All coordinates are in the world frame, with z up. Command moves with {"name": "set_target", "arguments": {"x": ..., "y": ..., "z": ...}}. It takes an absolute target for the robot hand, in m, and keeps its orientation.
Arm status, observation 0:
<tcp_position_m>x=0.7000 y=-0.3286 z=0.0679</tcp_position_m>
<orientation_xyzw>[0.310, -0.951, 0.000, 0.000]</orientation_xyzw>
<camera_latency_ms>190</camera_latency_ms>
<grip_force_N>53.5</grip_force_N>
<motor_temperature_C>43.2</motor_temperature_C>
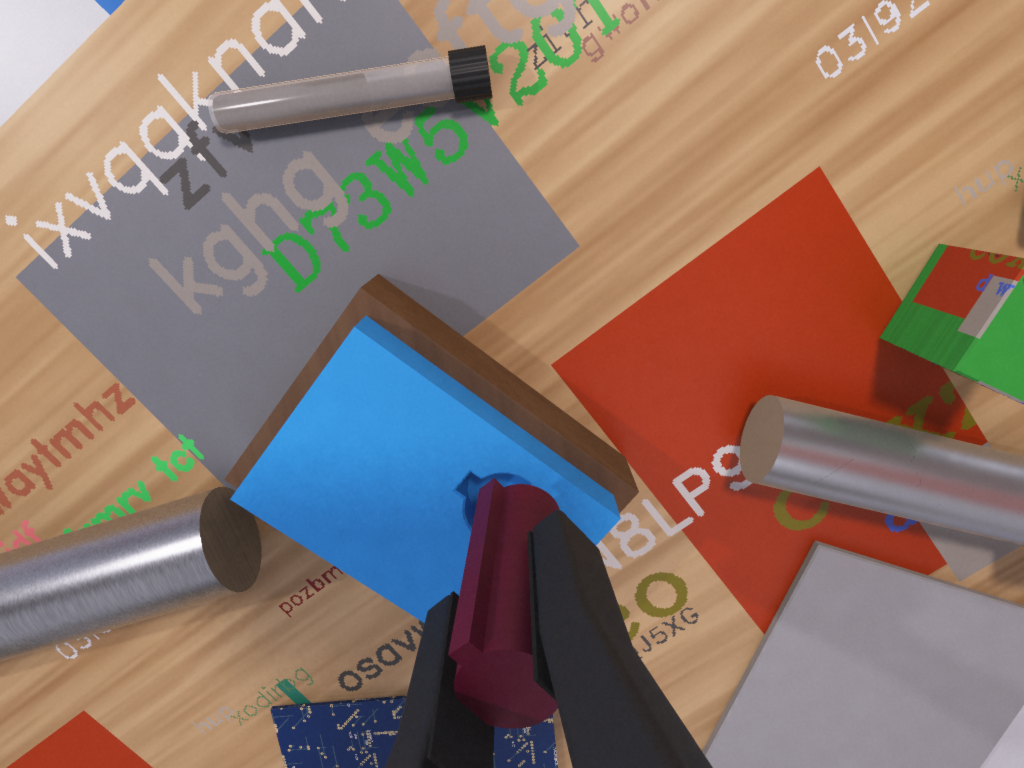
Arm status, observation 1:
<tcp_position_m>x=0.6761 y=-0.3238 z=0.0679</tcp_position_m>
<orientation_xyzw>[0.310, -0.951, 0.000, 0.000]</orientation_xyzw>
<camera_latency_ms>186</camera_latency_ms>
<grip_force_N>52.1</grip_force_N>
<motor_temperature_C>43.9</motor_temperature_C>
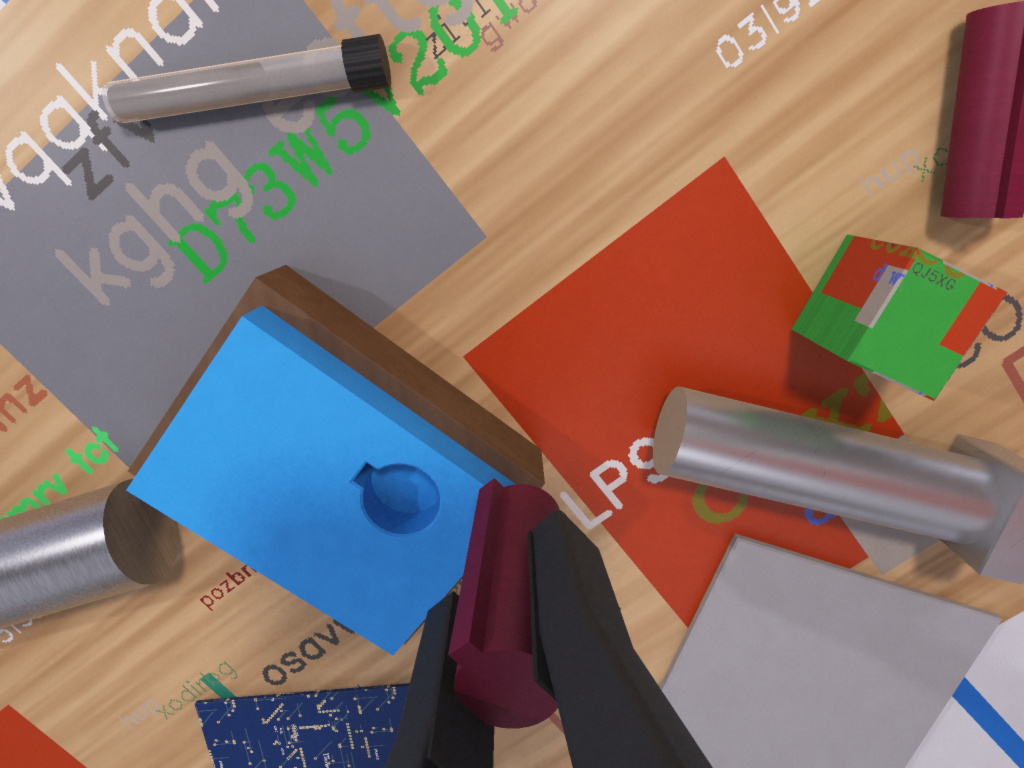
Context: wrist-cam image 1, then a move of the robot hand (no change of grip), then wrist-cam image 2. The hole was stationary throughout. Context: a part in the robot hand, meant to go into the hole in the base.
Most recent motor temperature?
43.9 C
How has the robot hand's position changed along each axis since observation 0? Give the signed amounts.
x=-0.0239 y=0.0048 z=0.0000
